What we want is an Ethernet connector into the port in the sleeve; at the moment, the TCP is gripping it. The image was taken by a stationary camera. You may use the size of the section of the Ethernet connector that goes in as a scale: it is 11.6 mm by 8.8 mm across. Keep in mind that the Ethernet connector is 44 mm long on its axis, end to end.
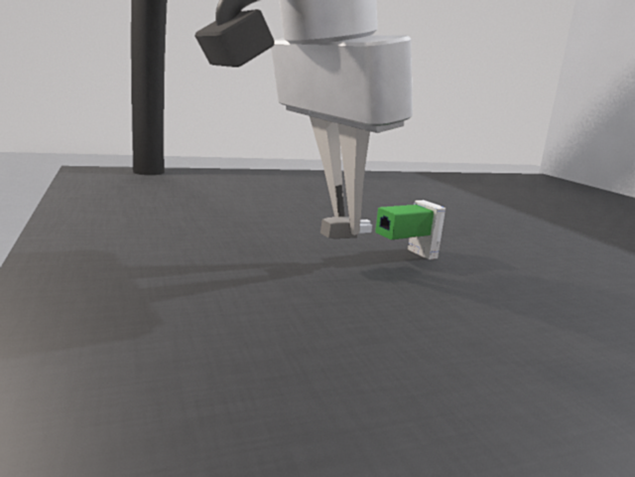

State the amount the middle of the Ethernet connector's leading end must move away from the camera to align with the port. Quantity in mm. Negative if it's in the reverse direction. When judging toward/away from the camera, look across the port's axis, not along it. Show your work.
Leading end at (367, 226), port at (384, 223)
Gap along the axis ≈ 18.5 mm
Pushed straight in, it lands at (384, 225)
Its miss has a component of 0.3 px further from the camera
Scale that way ≈ 0.71 px/mm
Offset = 0.3 / 0.71 = 0.4 mm
Answer: -0.4
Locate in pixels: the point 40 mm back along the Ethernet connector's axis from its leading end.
(329, 228)
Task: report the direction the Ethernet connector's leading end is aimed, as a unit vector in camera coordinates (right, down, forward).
[0.85, -0.04, 0.53]
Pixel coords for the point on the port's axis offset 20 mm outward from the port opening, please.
(366, 225)
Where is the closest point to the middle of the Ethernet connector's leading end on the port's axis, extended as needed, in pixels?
(368, 225)
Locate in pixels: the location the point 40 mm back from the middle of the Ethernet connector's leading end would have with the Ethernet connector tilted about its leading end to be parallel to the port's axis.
(329, 230)
